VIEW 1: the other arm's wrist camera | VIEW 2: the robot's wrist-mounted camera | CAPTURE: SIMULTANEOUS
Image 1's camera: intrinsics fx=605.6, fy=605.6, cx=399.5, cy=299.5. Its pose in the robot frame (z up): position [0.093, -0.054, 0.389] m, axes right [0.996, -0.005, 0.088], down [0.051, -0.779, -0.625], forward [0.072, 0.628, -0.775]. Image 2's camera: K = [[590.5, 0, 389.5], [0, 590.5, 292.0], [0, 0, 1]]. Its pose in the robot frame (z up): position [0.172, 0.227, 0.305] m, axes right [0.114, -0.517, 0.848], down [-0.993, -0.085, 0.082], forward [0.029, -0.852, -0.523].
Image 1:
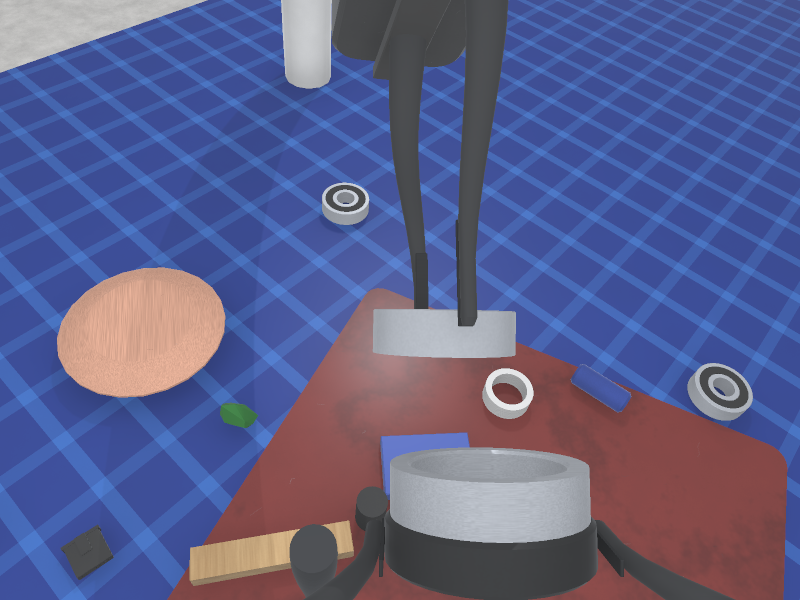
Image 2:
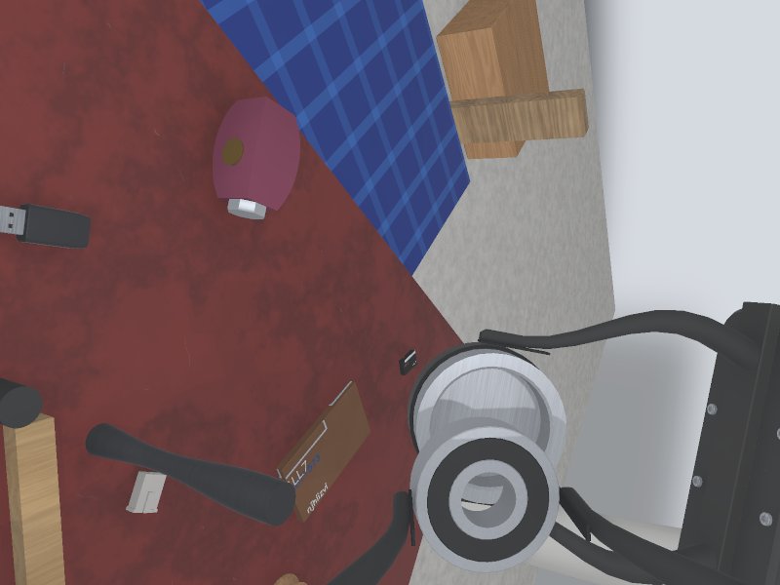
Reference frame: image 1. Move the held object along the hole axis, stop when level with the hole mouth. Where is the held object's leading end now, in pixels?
(444, 457)
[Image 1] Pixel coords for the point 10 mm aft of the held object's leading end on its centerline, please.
(443, 320)
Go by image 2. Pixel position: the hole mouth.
(491, 428)
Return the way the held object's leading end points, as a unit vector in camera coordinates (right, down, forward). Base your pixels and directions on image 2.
[-0.10, -0.01, 1.00]
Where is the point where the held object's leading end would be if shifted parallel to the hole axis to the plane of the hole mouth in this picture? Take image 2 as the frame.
(462, 455)
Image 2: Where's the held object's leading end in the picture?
(477, 485)
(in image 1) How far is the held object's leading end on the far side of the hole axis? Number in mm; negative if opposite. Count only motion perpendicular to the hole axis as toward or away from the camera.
7.5
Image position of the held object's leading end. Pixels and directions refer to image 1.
(443, 352)
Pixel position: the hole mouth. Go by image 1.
(487, 462)
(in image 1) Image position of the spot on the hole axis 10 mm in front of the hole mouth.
(487, 426)
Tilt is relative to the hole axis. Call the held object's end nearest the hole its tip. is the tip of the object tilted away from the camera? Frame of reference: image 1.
yes
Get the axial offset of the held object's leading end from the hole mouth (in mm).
31.2 mm
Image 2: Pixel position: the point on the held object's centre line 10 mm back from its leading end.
(486, 496)
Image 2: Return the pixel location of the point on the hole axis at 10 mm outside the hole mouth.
(497, 435)
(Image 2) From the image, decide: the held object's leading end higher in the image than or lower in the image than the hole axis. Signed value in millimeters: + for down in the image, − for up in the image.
9.9
